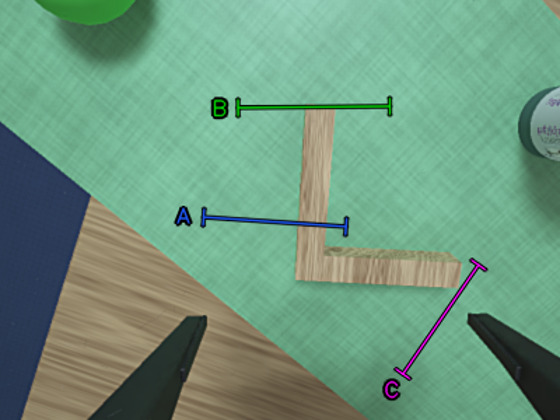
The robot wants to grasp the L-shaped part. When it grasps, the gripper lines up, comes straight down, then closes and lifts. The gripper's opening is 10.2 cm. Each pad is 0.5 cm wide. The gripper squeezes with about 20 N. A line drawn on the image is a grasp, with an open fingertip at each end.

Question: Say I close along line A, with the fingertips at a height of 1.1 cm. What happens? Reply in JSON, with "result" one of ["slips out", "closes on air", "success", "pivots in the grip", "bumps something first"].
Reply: {"result": "success"}
